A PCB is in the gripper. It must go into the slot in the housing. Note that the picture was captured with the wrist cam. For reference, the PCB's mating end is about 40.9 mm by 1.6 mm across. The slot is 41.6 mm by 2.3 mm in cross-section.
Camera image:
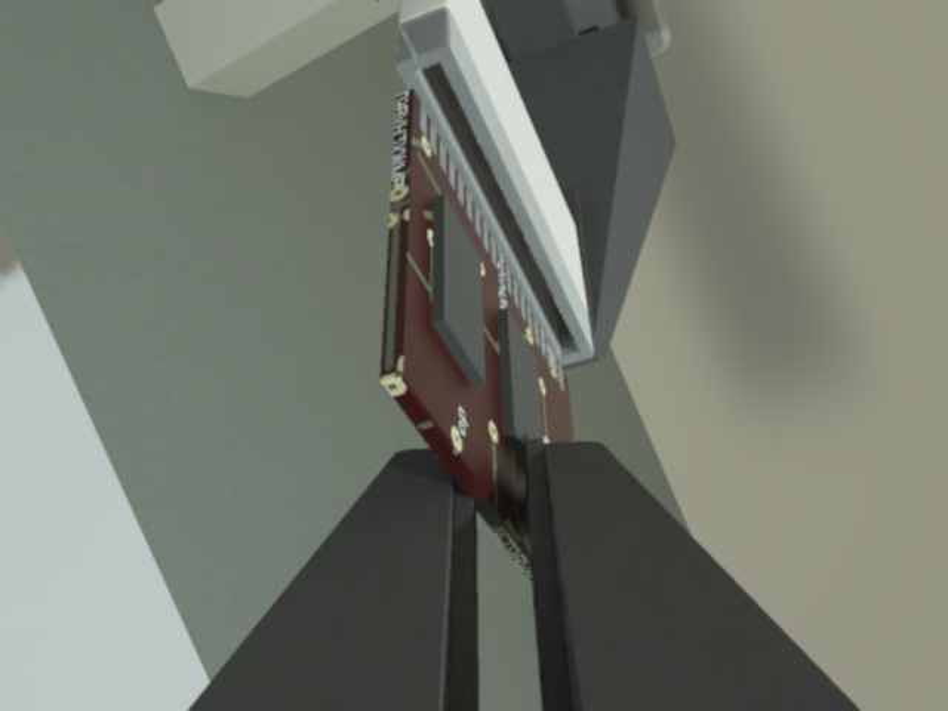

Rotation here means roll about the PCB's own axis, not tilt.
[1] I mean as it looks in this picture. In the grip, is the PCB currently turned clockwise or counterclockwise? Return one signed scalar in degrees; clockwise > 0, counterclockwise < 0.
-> -20
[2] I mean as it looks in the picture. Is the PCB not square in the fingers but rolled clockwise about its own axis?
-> No
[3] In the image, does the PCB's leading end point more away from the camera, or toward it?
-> Away
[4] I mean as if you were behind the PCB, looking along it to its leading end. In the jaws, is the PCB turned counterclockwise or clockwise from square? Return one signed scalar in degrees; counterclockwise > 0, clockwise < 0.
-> 20
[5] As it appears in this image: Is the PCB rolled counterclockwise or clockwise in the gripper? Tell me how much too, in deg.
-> Counterclockwise, 20°
